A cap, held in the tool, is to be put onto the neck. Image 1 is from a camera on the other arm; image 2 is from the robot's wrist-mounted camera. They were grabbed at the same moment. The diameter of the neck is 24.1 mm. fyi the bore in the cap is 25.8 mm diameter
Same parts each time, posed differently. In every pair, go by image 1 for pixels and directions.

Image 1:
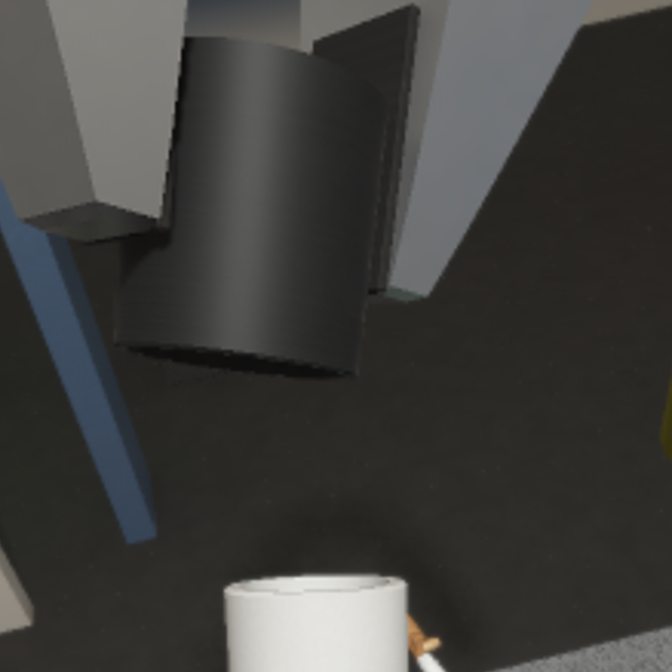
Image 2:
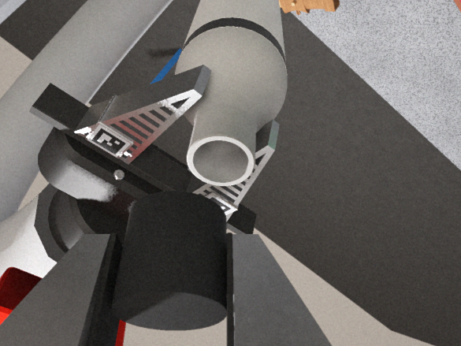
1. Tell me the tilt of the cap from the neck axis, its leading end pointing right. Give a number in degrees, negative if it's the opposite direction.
-8
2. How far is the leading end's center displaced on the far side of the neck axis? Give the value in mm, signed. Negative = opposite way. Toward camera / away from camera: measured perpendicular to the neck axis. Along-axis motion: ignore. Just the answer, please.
-6
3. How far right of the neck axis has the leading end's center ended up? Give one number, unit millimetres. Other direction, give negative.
-8
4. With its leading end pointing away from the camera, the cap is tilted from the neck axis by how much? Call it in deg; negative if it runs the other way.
3
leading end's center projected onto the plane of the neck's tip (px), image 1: [250, 590]

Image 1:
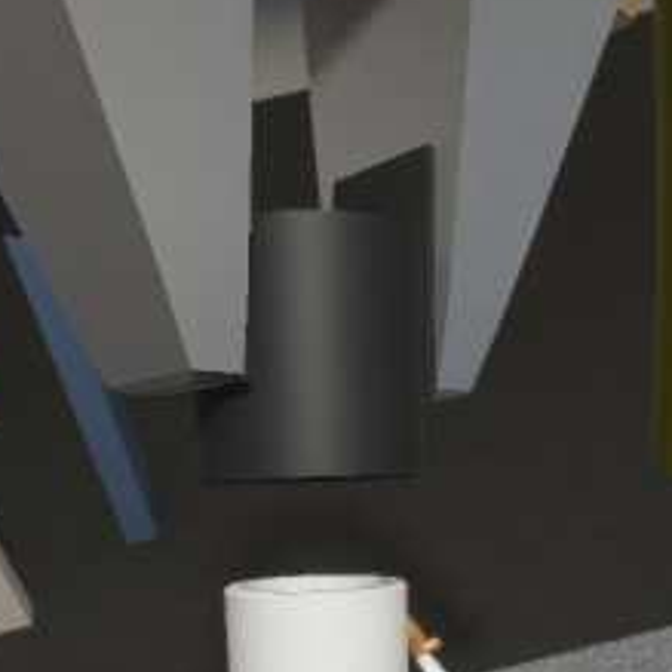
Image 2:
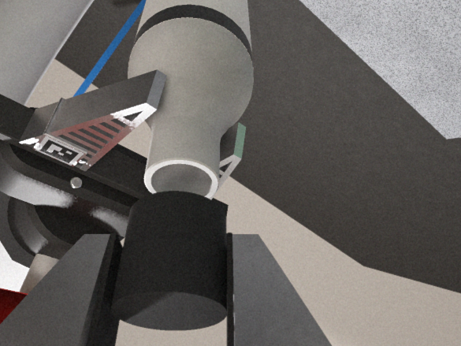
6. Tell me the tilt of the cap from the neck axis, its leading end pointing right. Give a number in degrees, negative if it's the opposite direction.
0
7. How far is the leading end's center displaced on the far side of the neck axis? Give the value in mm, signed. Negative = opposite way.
0
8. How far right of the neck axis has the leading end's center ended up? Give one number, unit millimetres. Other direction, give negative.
0
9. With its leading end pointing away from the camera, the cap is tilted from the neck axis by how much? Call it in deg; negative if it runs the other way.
0
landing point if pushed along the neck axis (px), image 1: [315, 583]

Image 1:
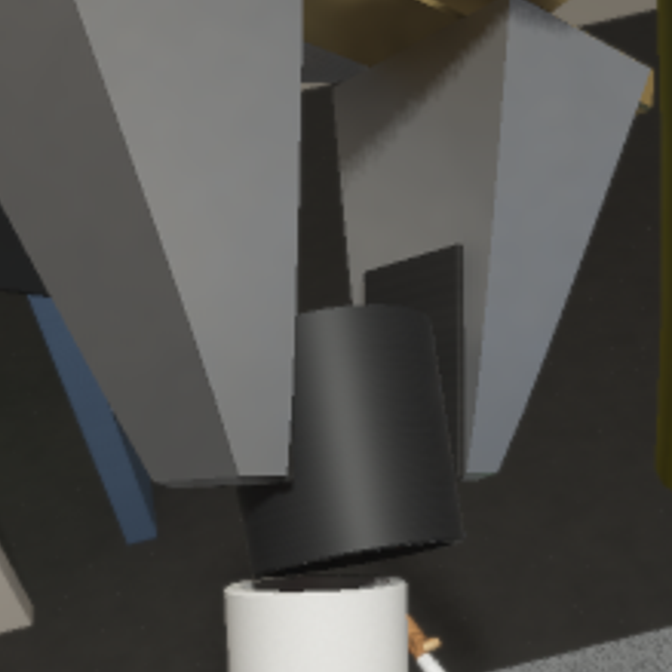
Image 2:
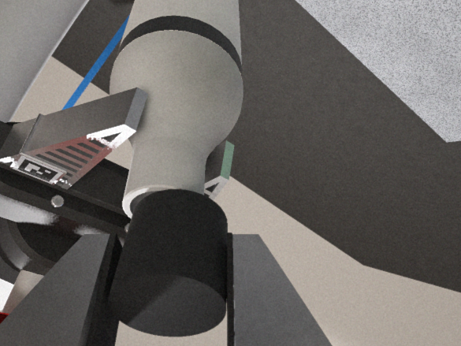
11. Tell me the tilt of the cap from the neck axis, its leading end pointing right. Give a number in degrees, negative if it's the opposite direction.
8
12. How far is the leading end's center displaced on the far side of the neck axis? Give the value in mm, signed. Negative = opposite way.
1
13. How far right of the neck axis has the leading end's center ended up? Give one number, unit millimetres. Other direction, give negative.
6
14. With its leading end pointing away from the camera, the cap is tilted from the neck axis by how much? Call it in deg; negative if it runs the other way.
-7
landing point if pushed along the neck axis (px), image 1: [358, 581]
